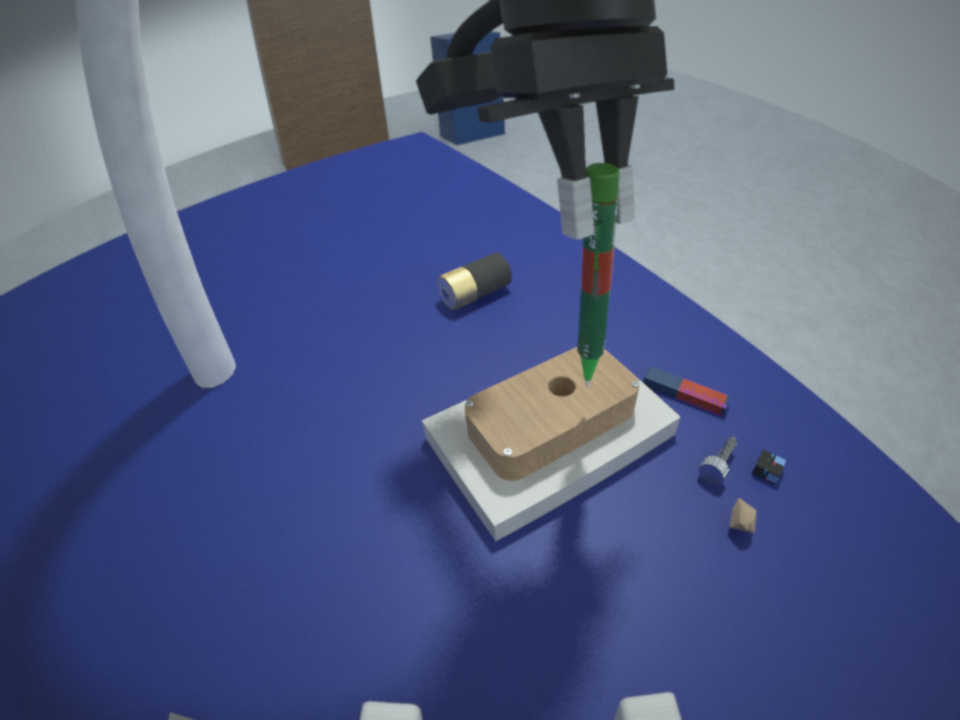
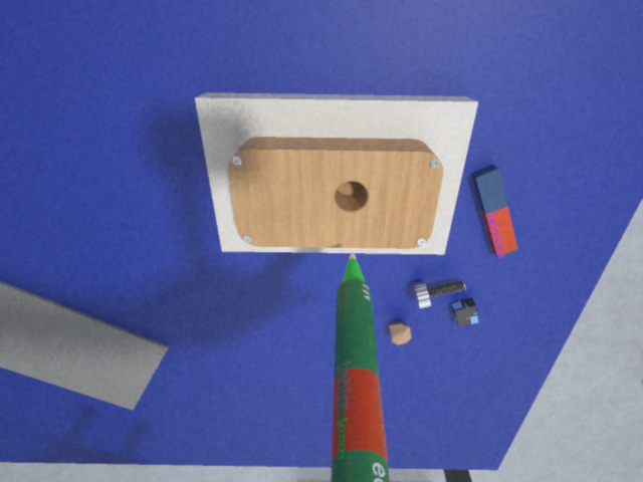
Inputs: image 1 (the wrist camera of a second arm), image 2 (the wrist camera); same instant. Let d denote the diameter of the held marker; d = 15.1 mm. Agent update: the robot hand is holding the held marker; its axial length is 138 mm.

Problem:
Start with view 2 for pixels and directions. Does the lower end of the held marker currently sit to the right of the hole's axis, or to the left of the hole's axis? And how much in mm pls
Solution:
Left, 3 mm
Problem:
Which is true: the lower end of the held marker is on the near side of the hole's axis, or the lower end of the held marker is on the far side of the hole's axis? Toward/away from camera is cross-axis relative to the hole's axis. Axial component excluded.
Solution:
Far side
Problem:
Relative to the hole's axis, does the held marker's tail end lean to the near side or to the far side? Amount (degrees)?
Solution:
Far side, 1°
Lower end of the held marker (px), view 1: (587, 387)
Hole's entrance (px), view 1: (561, 386)
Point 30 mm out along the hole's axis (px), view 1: (564, 351)
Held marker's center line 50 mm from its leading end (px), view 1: (592, 323)
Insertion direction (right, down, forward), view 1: [0.06, 0.73, 0.68]
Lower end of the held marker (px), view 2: (352, 253)
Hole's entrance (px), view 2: (351, 197)
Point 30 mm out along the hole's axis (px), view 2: (354, 224)
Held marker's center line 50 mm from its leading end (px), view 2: (354, 325)
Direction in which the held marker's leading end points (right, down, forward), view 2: [0.04, -0.53, 0.85]
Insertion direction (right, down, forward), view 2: [0.01, -0.51, 0.86]
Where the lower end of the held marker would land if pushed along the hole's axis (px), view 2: (350, 235)
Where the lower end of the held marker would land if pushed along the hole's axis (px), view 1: (584, 407)
